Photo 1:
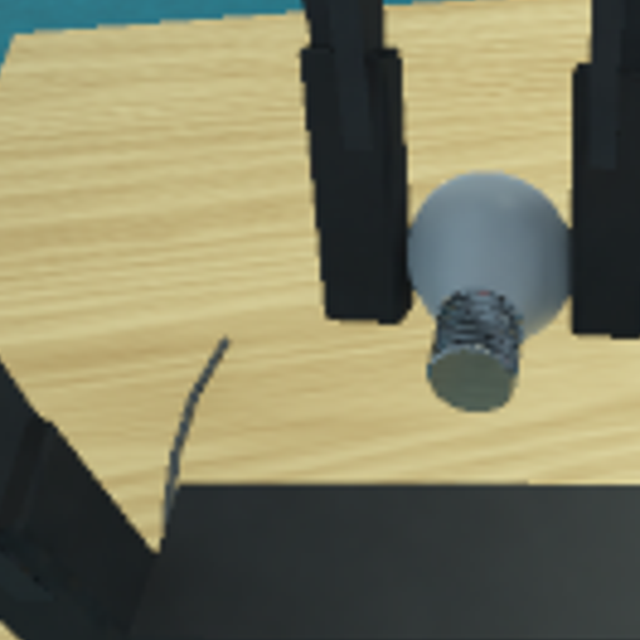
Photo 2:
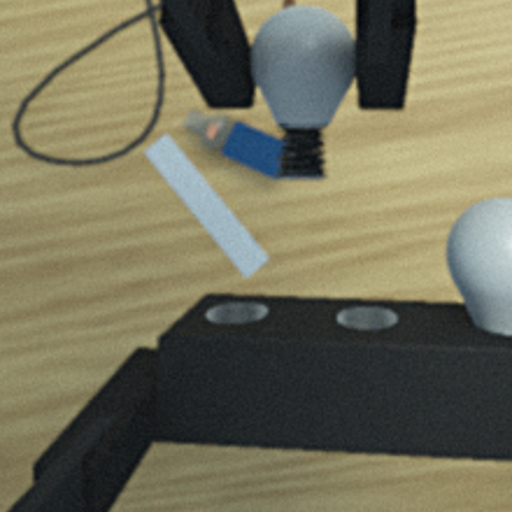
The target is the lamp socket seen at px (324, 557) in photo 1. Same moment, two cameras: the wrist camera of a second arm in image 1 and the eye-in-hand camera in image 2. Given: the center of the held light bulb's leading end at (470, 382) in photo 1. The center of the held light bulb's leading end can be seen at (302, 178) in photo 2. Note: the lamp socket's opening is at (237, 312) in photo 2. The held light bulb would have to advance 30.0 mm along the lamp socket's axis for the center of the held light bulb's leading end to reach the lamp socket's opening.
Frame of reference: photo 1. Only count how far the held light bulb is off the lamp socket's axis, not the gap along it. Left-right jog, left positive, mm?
13.3 mm

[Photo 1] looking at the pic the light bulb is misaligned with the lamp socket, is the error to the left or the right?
to the right
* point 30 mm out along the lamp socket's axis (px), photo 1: (365, 380)
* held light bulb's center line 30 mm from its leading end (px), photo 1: (494, 245)
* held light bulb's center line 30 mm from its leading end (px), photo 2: (305, 44)
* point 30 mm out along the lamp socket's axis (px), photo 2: (239, 177)
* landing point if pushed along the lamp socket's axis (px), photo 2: (299, 314)
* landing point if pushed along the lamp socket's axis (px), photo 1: (442, 559)
